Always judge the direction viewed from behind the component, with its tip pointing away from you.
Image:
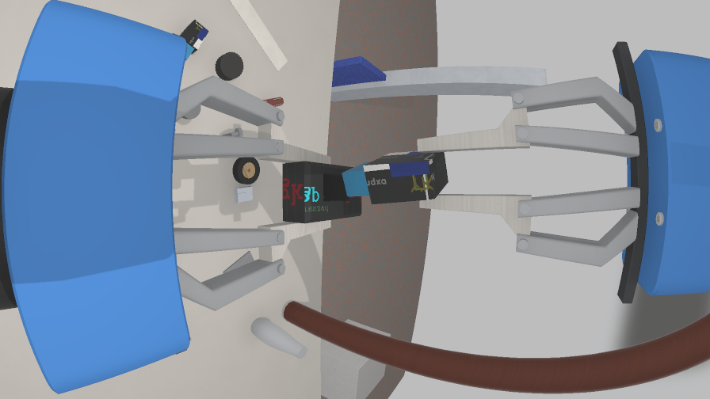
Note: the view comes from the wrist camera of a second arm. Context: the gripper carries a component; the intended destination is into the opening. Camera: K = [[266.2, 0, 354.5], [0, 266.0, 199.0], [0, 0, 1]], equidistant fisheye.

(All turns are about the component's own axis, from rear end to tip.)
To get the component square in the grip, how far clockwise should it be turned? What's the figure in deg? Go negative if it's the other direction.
15.4
